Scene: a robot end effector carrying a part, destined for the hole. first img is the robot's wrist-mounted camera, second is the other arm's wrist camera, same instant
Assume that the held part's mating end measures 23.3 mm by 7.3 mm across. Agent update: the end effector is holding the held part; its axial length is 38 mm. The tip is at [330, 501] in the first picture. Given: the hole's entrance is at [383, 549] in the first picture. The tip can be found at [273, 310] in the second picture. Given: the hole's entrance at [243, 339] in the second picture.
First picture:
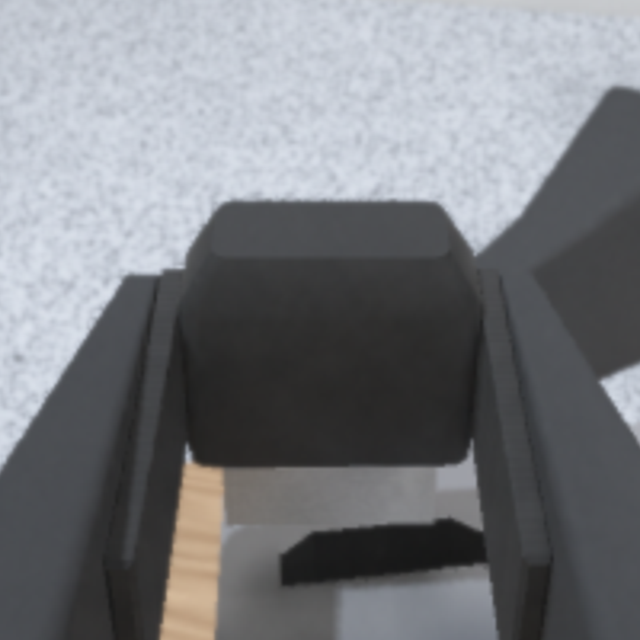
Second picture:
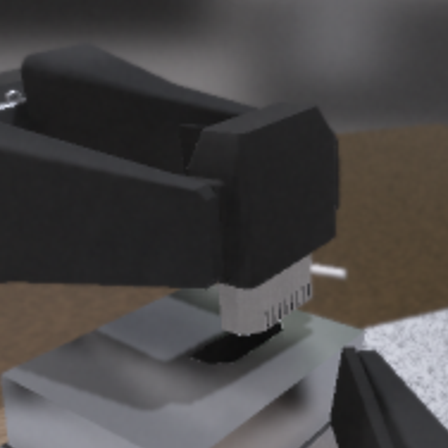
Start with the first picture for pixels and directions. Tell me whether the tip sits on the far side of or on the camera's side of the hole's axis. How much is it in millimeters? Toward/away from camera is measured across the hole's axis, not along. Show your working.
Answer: The first picture: tip at [330, 501], hole at [383, 549]
The second picture: tip at [273, 310], hole at [243, 339]
Let g be the gap along the axis, d the offset away from the first picture's camera, and s the offset to the right in the first picture
s ≈ -5.5 mm
In the first picture it looks 5.9 mm out along the axis: 0.69 g + 0.72 d + 0.02 s = 5.9
In the second picture it looks 6.0 mm out along the axis: 0.89 g - 0.25 d - 0.38 s = 6.0
Solving: g = 5.3 mm, d = 3.3 mm
So: 3.3 mm to the far side

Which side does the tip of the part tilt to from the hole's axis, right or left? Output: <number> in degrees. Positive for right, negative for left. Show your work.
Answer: Tip at [330, 501]
30 mm back along its center line: [330, 294]
If it were straight, that would be at [304, 284]
The difference has a component of 25.5 px right
At about 9.8 px/mm, that's 25.5 / 9.8 = 2.6 mm
Its rear end leans asin(2.6 / 30) = 5° that way, so its tip points left
So: -5

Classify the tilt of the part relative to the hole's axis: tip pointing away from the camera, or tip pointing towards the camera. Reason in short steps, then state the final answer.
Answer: Tip at [330, 501]
30 mm back along its center line: [330, 294]
If it were straight, that would be at [304, 284]
The difference has a component of 11.0 px towards the camera
At about 5.51 px/mm, that's 11.0 / 5.51 = 2.0 mm
Its rear end leans asin(2.0 / 30) = 4° that way, so its tip points away from the camera
So: Away

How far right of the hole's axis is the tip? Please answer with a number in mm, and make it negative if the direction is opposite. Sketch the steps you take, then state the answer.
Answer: Tip at [330, 501], hole at [383, 549]
Gap along the axis ≈ 5.2 mm
Pushed straight in, it lands at [334, 534]
Its miss has a component of 47.9 px left
Scale that way ≈ 8.65 px/mm
Offset = 47.9 / 8.65 = 5.5 mm
So: -5.5
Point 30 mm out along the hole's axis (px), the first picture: [364, 338]
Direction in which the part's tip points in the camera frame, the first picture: [-0.03, 0.85, 0.52]
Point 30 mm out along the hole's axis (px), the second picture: [248, 192]
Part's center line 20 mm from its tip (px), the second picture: [267, 214]
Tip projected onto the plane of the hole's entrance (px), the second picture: [272, 334]
